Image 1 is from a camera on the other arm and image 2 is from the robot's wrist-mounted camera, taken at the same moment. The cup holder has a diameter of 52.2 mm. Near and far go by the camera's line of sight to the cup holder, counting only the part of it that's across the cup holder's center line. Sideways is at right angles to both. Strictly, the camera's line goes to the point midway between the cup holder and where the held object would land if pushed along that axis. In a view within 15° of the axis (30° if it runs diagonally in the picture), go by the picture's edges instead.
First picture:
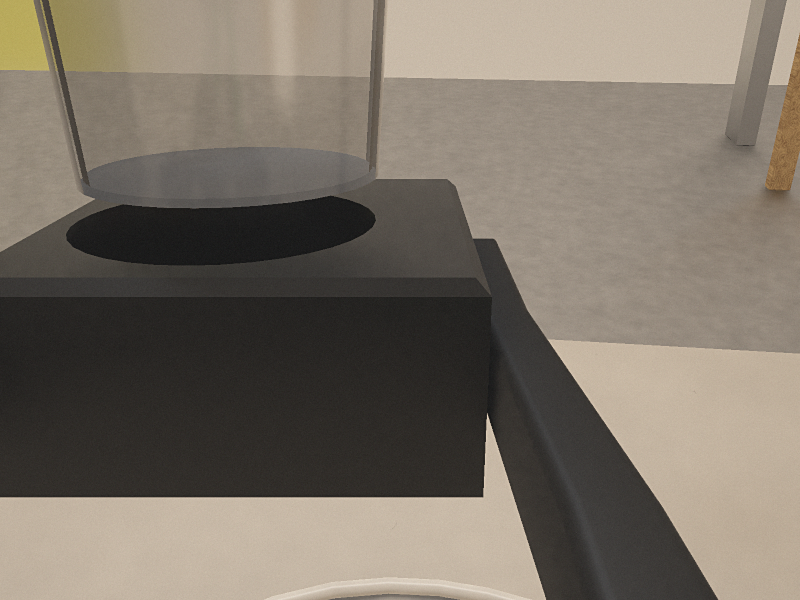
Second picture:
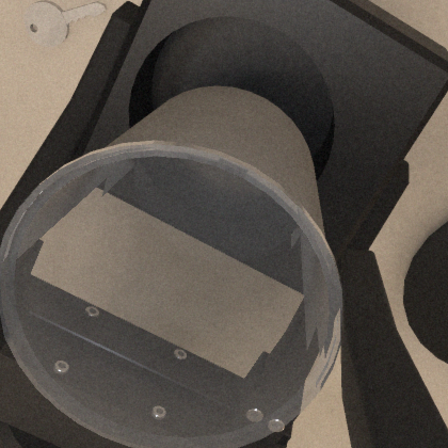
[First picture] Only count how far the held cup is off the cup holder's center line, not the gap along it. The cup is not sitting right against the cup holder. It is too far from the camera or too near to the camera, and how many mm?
Too near to the camera, by 11 mm.

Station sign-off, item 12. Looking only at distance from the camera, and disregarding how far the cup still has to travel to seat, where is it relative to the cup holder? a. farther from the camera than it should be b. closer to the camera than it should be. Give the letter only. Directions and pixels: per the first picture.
b

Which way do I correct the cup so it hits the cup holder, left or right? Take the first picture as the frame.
left

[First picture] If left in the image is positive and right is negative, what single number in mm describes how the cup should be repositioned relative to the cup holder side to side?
+2 mm
